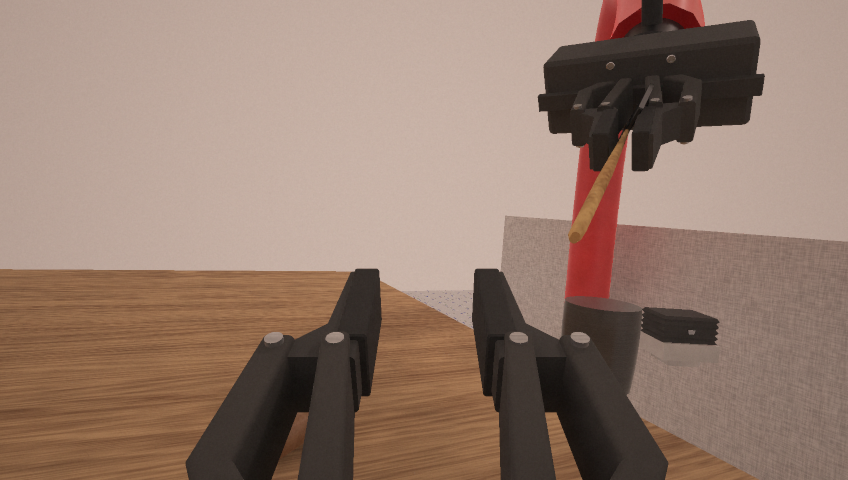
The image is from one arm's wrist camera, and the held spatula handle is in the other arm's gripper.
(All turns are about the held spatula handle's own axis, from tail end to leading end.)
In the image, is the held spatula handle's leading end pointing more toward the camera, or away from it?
Toward
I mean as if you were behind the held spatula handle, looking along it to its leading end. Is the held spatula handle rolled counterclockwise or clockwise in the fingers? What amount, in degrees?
Counterclockwise, 28°
